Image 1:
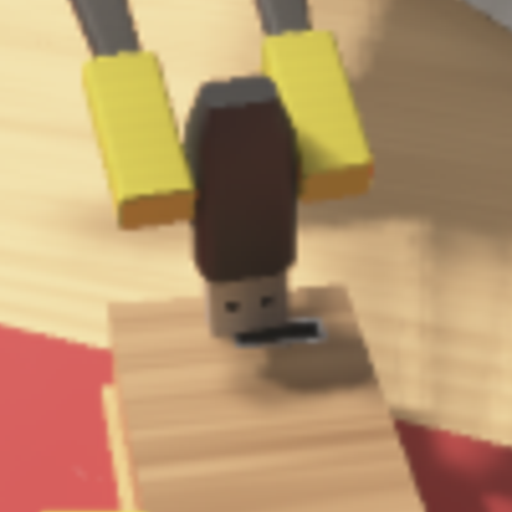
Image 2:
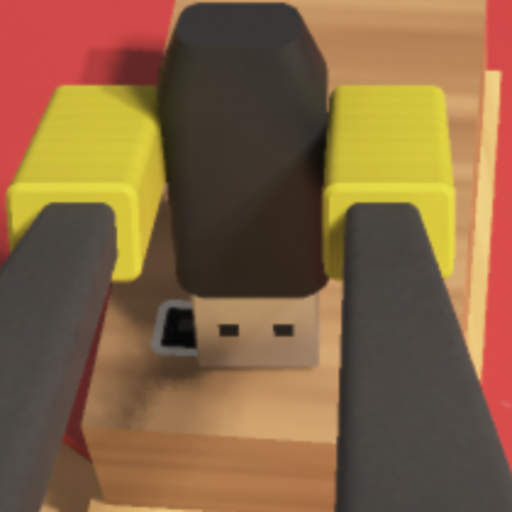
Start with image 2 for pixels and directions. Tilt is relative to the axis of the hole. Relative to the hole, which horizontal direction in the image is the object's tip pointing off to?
Left

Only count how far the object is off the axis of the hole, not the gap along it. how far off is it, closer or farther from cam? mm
closer, 3.6 mm

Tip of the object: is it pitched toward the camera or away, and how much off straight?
Toward, 8.2°

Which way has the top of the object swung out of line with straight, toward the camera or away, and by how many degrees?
Away from the camera, 8.2°

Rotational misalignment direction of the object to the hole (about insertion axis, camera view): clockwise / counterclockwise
counterclockwise

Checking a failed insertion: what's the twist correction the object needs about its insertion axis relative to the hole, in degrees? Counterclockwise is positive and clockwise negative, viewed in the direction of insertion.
-5.6°

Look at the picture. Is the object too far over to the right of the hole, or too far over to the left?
right

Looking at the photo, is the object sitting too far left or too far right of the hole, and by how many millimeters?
Too far right, 3.2 mm

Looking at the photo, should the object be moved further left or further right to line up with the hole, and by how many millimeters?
Further left, 3.2 mm
